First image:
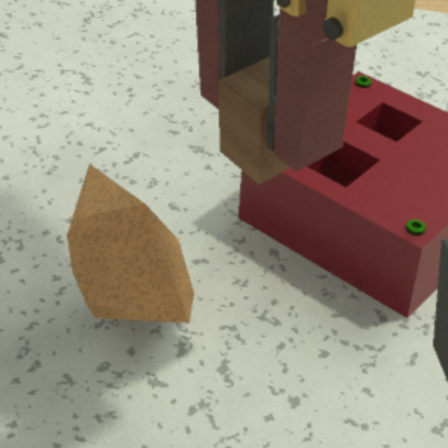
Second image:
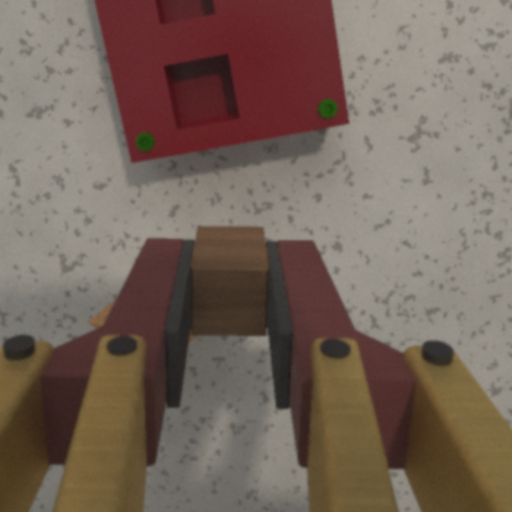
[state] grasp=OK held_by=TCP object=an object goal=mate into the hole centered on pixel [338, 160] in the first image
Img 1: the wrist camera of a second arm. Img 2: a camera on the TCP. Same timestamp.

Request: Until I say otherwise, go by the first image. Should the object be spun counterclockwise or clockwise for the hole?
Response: Counterclockwise
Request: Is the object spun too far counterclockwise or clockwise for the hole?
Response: Clockwise
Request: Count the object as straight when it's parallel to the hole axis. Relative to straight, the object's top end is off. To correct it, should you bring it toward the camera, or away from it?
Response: away
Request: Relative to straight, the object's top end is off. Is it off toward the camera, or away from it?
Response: toward
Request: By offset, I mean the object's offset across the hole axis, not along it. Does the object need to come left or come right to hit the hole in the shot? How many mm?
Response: Right, 20.8 mm
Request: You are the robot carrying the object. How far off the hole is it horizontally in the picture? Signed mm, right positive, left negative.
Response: -20.8 mm
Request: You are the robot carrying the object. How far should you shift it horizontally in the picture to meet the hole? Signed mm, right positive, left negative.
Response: +20.8 mm
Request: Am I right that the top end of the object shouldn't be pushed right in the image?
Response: No
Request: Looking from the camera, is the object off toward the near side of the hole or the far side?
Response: Near side
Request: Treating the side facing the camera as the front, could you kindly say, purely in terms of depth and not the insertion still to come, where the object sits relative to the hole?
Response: In front of it
